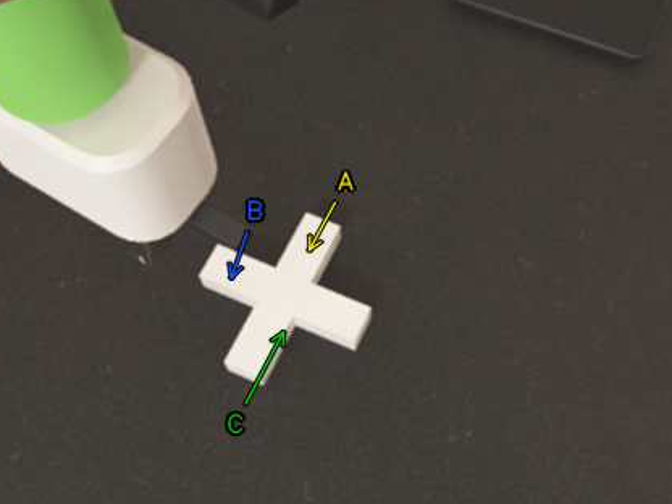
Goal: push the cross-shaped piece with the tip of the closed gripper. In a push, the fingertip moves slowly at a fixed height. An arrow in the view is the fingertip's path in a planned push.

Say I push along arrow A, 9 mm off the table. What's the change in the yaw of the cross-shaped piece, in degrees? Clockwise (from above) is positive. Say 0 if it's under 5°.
0
